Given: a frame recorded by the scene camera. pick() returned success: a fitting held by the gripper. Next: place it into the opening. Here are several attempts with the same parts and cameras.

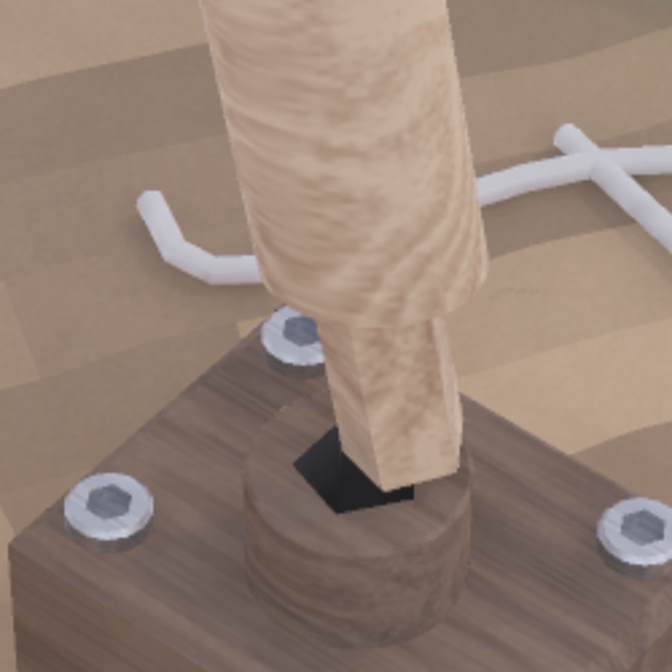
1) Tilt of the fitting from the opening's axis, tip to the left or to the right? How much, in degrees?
10.7° right
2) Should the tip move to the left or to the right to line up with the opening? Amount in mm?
3.5 mm left
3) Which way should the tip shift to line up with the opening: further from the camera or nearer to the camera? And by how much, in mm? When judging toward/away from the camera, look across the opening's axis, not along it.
0.8 mm nearer
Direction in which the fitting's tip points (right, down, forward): [0.16, 0.74, 0.66]

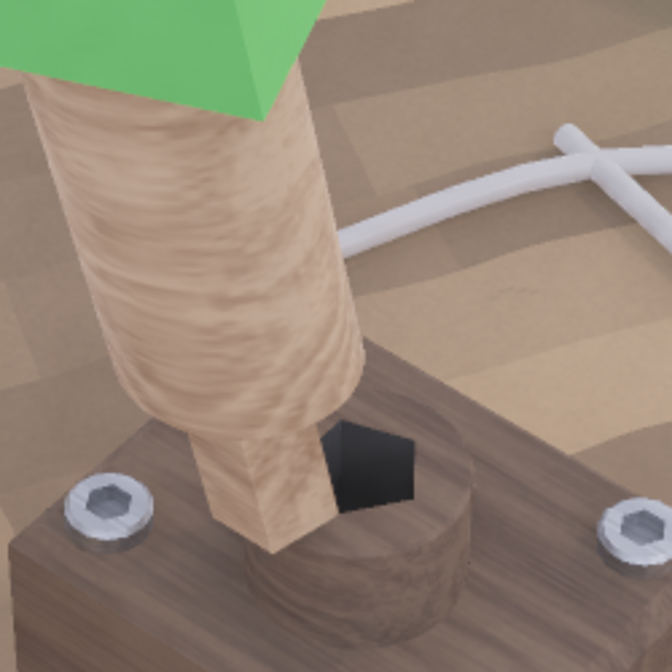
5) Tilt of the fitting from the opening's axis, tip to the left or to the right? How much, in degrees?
9.4° right
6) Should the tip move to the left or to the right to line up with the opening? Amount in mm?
5.8 mm right
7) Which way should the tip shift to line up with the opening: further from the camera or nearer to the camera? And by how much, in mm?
4.5 mm further
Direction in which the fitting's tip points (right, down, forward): [0.14, 0.55, 0.82]

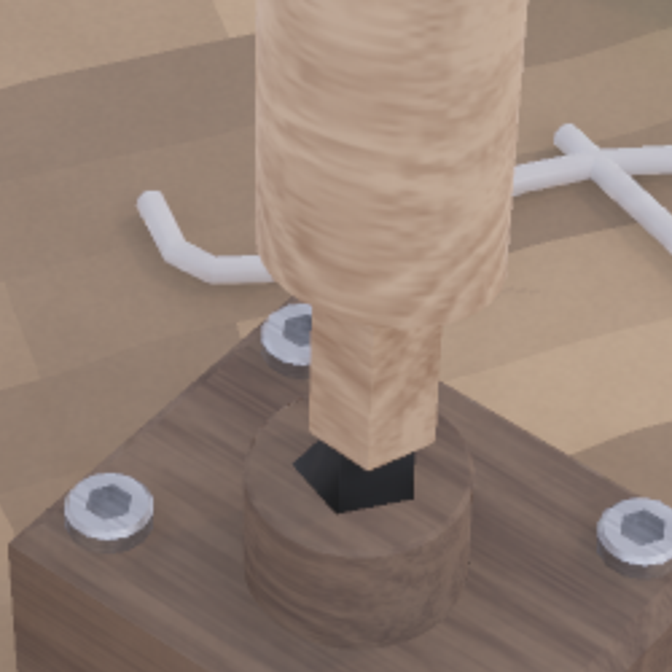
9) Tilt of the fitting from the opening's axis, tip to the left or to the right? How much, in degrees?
0.0°
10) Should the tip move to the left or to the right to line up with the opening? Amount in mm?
0.9 mm left
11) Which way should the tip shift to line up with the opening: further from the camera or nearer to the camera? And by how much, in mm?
1.2 mm nearer
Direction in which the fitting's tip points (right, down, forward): [-0.03, 0.64, 0.77]

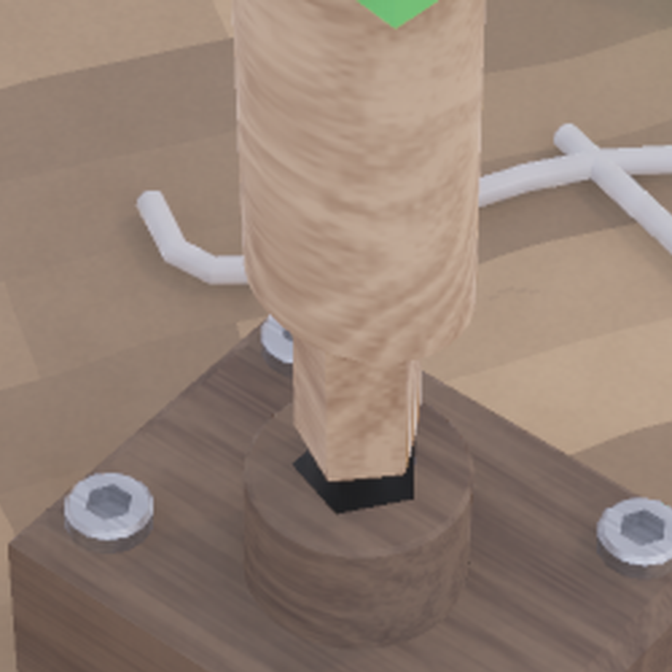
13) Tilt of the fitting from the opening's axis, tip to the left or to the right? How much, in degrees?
1.6° right
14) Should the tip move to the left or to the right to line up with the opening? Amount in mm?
0.0 mm
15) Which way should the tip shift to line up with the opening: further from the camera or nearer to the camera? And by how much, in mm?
0.1 mm nearer
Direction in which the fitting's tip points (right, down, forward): [0.00, 0.61, 0.79]
